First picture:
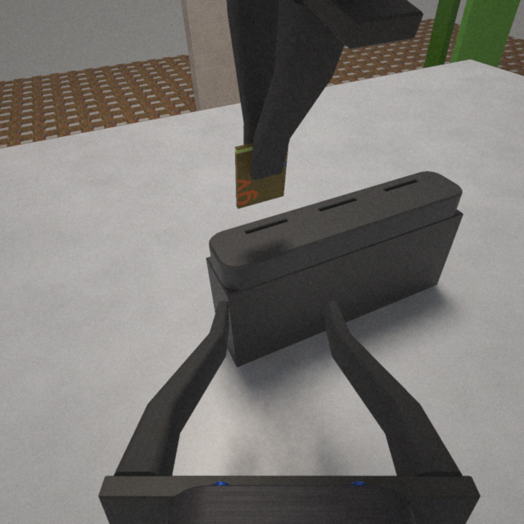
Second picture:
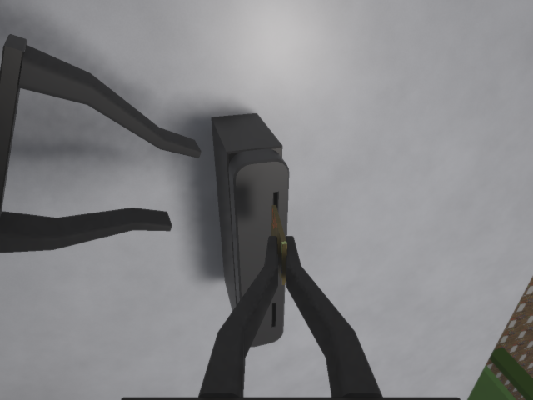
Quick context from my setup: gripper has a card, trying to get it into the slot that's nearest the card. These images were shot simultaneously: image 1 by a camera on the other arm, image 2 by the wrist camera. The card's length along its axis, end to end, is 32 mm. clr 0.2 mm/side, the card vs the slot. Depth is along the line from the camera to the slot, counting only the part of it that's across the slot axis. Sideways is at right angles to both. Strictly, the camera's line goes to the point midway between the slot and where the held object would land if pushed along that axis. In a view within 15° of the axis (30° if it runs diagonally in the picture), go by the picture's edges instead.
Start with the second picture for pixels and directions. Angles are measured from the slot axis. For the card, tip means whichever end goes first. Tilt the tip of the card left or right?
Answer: Left
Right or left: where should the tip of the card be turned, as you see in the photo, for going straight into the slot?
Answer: left
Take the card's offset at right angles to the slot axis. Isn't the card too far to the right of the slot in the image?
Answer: No
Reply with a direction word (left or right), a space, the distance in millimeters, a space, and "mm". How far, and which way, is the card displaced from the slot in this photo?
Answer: left 4 mm
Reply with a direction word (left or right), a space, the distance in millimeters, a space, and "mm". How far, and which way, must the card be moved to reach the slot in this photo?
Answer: right 4 mm
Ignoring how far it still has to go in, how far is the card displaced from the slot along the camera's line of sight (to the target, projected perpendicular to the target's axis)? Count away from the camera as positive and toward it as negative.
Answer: -9 mm
